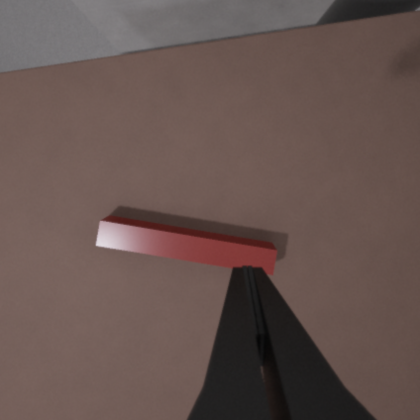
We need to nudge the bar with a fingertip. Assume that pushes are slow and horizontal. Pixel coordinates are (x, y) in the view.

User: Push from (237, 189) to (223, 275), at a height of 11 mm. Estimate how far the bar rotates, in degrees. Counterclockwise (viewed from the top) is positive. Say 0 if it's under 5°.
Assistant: -30
